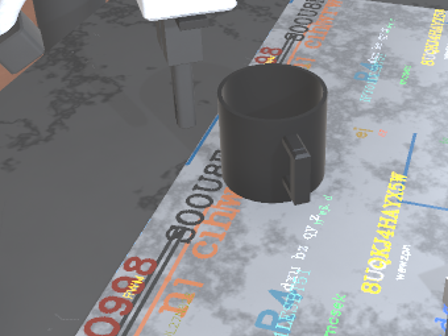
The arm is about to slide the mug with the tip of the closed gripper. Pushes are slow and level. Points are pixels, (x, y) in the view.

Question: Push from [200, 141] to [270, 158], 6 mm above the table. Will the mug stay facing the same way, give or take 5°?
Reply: No
